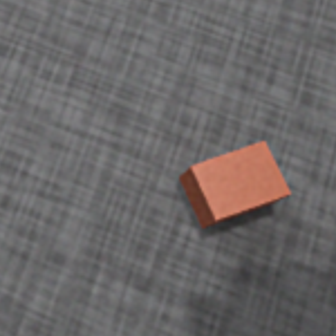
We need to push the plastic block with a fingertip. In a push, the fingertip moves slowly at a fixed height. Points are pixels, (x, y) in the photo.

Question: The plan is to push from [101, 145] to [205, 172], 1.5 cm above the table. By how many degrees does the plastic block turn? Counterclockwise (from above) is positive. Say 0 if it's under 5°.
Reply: 0
